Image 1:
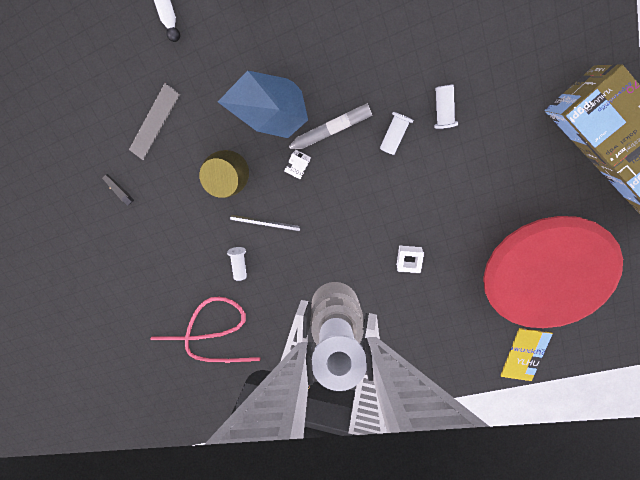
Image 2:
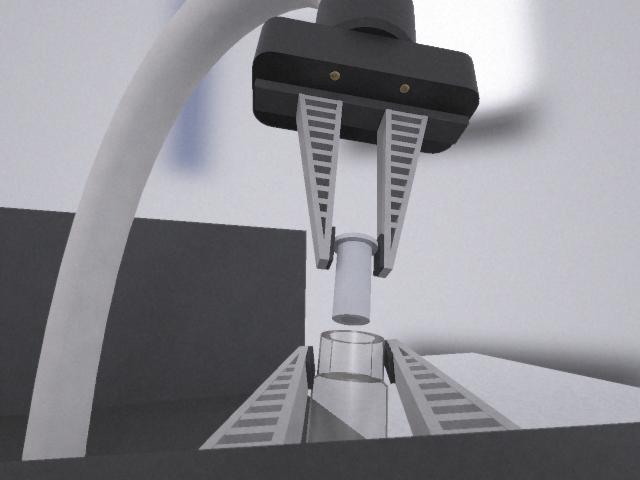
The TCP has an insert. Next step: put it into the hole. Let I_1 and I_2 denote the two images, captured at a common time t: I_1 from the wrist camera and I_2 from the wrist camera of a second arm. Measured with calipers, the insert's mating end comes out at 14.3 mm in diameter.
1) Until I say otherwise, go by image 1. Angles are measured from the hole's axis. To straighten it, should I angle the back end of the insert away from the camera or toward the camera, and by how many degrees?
Away from the camera, 3 degrees
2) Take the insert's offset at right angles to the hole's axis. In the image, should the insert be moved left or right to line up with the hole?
Right
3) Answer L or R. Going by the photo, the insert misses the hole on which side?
L
